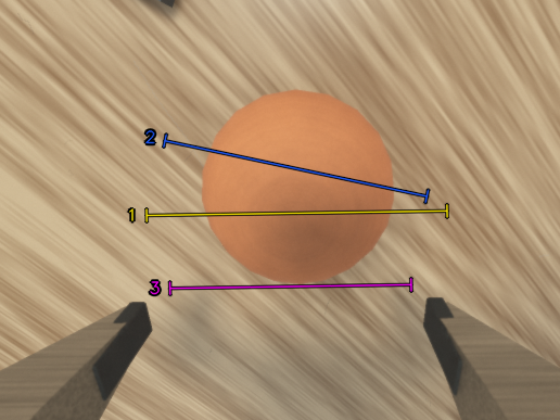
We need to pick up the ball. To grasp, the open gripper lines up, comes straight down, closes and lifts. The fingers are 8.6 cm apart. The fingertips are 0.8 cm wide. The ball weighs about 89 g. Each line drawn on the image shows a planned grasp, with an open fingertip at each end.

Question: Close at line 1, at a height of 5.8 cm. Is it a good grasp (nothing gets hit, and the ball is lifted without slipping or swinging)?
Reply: No
